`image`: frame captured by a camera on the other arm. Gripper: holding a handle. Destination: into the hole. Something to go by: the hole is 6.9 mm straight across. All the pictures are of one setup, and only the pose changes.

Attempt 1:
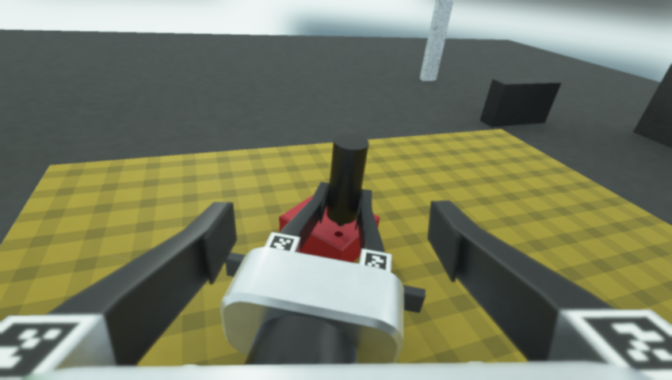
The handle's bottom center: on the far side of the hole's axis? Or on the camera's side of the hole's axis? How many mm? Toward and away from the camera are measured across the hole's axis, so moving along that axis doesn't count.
Far side, 4.6 mm

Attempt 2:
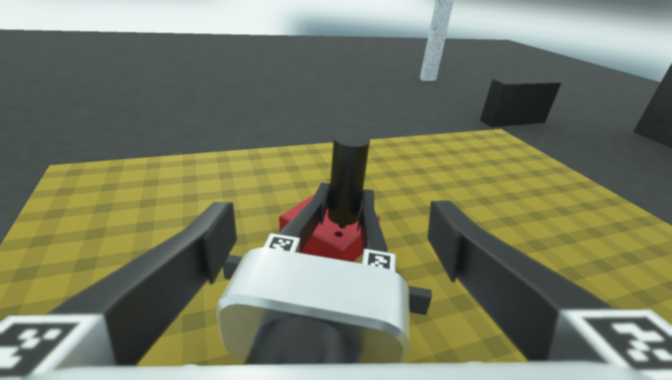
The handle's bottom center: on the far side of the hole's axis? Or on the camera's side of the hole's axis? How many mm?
Camera's side, 2.6 mm

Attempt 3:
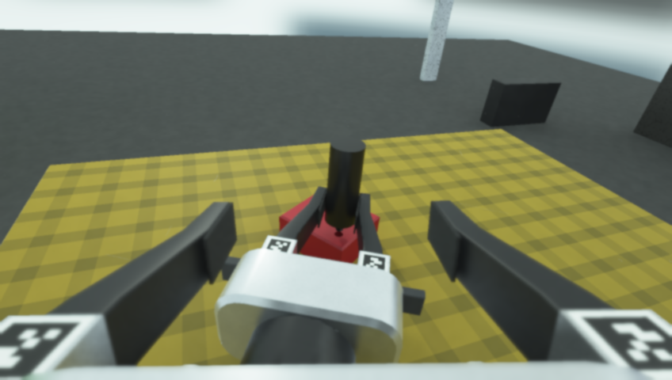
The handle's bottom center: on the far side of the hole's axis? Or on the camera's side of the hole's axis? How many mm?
0.0 mm

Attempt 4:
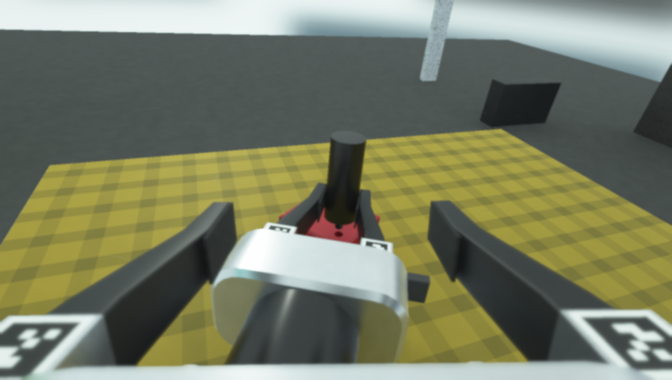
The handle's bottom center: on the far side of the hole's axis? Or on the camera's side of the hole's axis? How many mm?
Camera's side, 3.1 mm

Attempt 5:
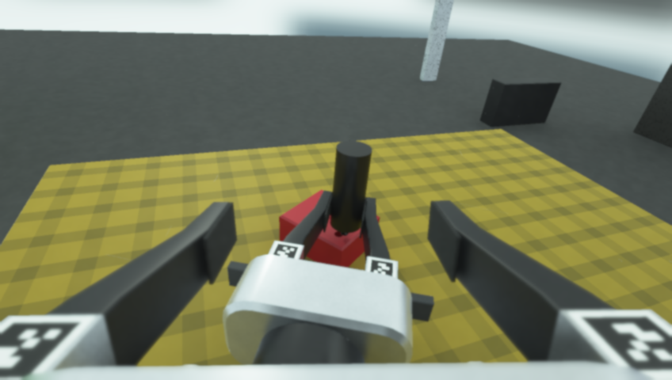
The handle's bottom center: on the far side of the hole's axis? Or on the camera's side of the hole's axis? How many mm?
Camera's side, 2.1 mm

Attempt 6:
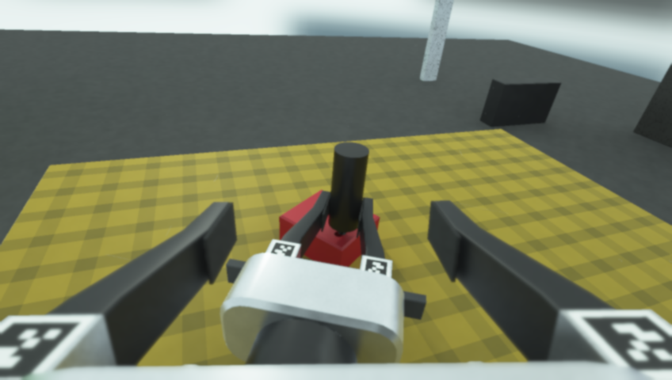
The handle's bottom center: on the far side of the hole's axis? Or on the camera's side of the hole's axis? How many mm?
Far side, 1.7 mm

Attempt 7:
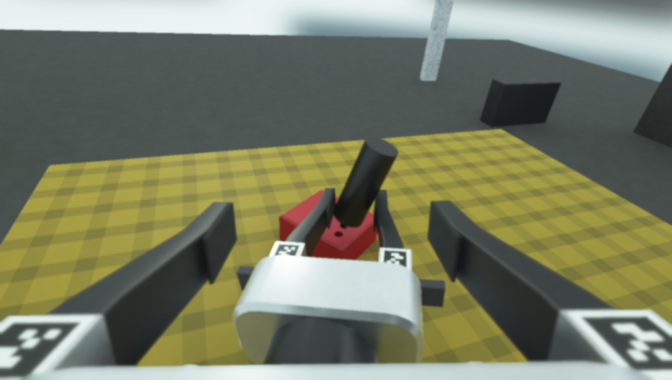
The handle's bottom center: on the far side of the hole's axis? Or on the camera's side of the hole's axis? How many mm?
Camera's side, 1.0 mm

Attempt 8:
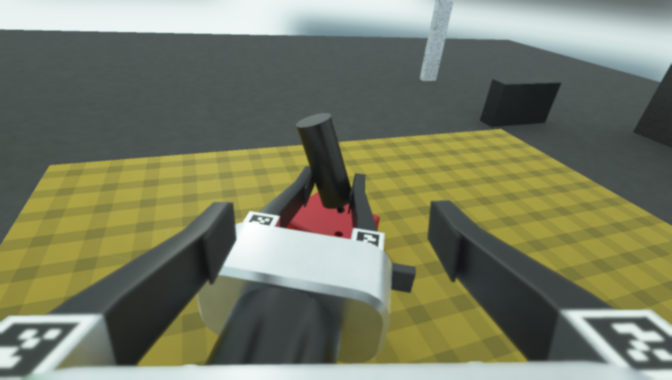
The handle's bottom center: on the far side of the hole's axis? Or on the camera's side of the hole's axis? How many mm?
Camera's side, 0.1 mm
